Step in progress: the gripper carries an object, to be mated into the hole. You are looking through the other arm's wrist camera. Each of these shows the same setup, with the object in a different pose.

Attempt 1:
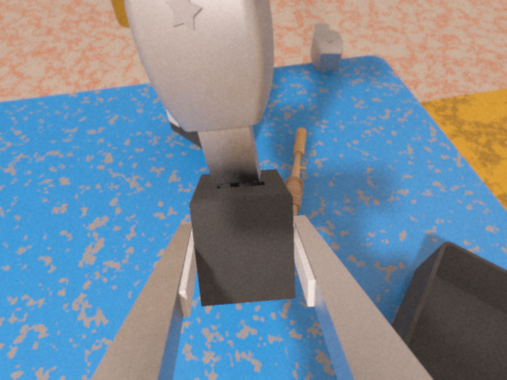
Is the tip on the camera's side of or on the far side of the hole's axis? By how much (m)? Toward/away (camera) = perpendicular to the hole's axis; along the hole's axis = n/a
camera's side, 0.0037 m
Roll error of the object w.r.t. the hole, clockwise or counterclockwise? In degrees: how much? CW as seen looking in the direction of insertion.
clockwise, 15°
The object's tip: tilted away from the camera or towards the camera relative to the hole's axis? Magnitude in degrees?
away, 16°
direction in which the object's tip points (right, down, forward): [0.18, 0.83, 0.54]

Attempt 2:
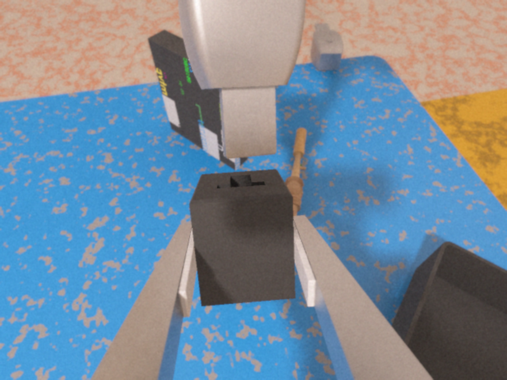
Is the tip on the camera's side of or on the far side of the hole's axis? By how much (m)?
camera's side, 0.0082 m
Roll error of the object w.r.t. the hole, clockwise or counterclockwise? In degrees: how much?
counterclockwise, 12°
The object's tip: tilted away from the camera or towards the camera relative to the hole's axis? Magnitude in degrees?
away, 1°
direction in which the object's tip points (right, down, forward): [0.04, 0.96, 0.29]
